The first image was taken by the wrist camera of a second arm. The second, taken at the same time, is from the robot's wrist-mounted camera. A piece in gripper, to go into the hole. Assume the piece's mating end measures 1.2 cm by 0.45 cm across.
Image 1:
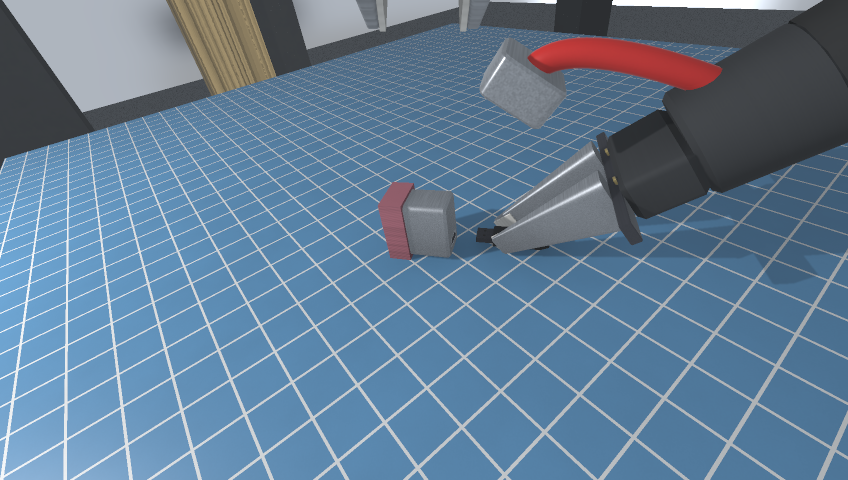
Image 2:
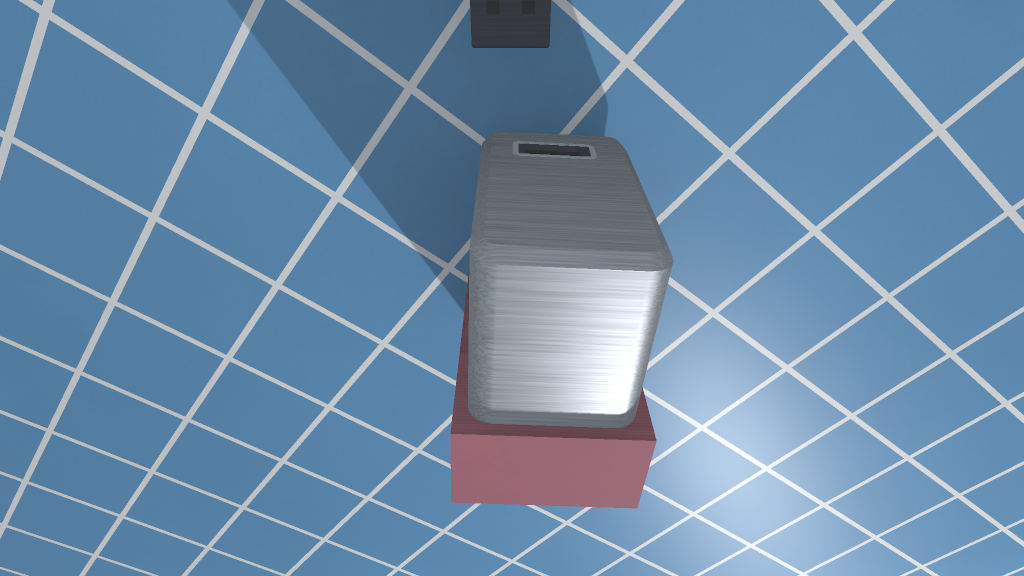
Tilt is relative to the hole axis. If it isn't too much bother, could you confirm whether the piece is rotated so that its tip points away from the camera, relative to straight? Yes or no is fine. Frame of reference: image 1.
No

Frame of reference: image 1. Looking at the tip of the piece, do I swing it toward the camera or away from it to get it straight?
Away

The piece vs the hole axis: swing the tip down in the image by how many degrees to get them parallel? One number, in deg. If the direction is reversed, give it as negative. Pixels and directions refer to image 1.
0

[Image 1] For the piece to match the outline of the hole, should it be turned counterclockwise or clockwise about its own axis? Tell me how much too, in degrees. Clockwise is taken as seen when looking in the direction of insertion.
0 degrees

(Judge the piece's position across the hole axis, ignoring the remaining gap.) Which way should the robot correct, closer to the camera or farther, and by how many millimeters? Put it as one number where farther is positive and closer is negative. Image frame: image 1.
-7 mm

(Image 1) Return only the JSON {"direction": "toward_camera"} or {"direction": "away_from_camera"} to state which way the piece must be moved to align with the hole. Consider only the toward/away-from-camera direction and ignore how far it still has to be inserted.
{"direction": "toward_camera"}
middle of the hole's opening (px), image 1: (453, 238)
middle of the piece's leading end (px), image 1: (476, 234)
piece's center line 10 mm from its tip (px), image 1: (490, 235)
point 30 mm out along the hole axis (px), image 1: (494, 241)
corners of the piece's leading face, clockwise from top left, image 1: (477, 227), (477, 232), (475, 242), (475, 237)
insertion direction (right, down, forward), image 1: [-0.95, -0.09, 0.29]
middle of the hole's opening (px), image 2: (554, 150)
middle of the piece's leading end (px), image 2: (510, 45)
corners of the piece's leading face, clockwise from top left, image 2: (473, 42), (548, 42), (549, 48), (471, 48)
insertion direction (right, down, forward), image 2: [-0.05, 0.82, 0.57]
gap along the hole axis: 0.016 m
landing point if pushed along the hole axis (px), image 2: (506, 143)
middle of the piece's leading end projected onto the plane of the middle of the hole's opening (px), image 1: (455, 232)
